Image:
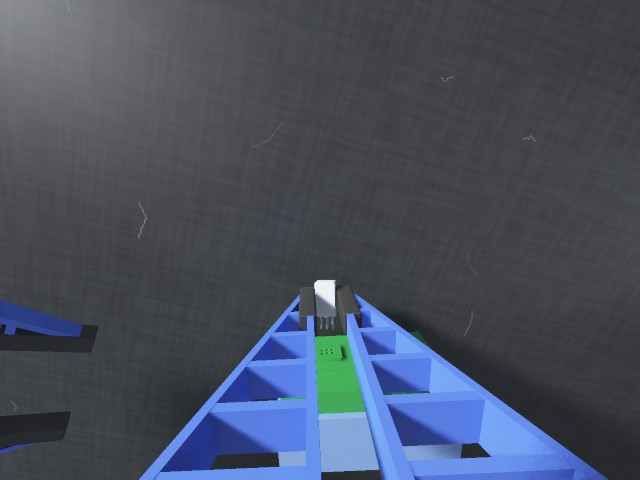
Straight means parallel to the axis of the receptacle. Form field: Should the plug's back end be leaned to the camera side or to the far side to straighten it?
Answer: The back end should be leaned 11° to the camera side.
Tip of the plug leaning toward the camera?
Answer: Yes
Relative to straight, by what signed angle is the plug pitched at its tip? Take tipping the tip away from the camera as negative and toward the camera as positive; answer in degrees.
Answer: +11°
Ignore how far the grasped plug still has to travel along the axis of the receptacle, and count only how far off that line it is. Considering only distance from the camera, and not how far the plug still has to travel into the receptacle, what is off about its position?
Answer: It is too close to the camera
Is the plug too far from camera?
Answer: No
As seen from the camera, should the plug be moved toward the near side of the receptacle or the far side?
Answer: far
